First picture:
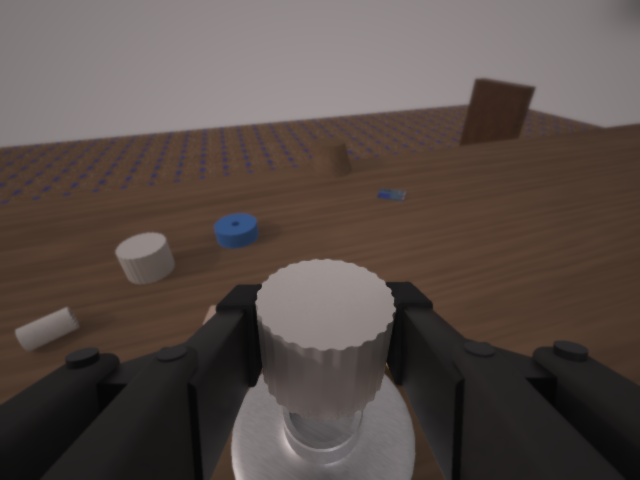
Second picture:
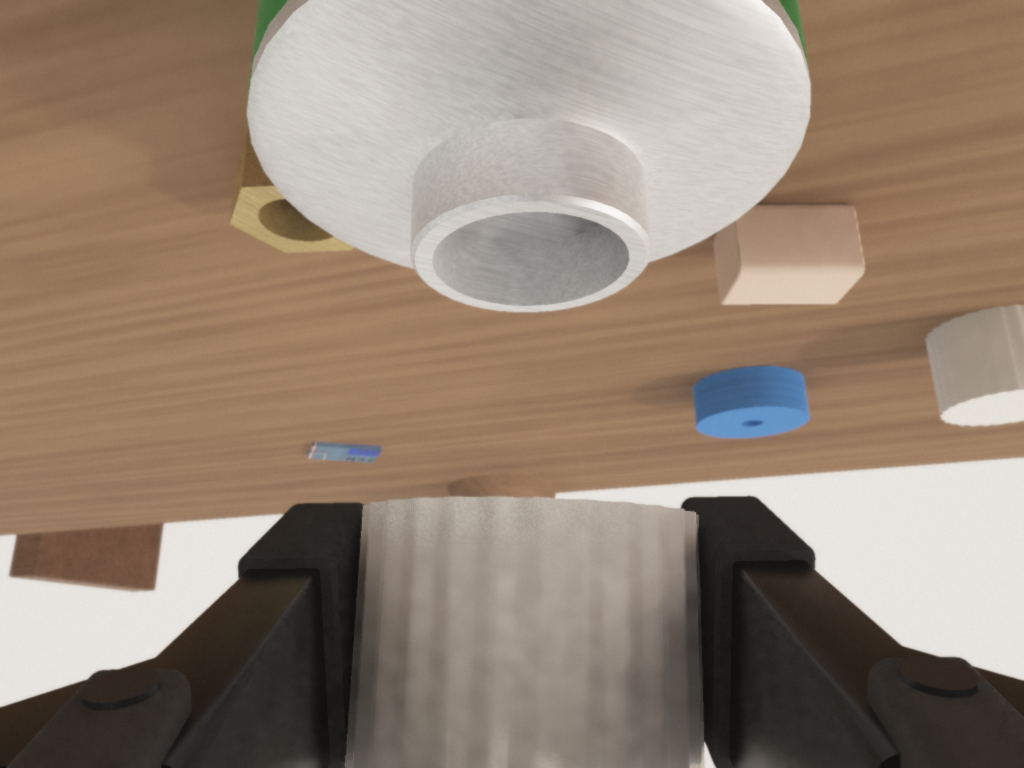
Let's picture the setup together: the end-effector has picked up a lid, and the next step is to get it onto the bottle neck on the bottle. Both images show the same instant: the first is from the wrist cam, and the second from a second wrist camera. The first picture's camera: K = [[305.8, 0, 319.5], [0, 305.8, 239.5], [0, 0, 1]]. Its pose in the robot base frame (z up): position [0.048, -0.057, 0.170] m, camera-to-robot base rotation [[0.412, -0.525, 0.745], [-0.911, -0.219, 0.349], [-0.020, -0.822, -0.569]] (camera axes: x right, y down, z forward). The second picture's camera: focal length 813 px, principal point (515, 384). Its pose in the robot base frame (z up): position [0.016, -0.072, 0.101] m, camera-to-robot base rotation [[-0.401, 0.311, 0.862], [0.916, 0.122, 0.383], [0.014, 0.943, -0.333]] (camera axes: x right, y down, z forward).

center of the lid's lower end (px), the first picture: (323, 361)
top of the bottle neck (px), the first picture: (322, 404)
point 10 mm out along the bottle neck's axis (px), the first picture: (321, 390)
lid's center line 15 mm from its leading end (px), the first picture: (324, 326)
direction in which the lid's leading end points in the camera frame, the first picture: [-0.02, 0.88, 0.48]
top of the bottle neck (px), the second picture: (530, 264)
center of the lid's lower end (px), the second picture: (529, 513)
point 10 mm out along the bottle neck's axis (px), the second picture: (532, 333)
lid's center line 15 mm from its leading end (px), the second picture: (526, 650)
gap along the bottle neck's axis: 34.1 mm
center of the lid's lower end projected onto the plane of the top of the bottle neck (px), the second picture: (524, 249)
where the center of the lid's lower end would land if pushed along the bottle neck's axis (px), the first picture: (324, 415)

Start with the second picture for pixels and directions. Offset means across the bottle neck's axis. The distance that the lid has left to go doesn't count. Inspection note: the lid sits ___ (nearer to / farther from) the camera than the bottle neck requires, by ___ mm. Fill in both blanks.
Nearer to, 3.9 mm

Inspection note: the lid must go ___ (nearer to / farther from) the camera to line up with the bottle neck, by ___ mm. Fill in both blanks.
Farther from, 3.9 mm

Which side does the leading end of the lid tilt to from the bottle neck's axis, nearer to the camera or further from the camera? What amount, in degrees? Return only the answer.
6 degrees nearer

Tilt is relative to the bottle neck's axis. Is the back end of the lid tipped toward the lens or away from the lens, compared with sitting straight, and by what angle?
Away from the lens, 6°

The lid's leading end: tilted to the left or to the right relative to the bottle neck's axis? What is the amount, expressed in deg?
2 degrees right

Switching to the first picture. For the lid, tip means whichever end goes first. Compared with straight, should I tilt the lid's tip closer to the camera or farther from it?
Farther from the camera.

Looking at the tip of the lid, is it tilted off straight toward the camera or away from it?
Toward
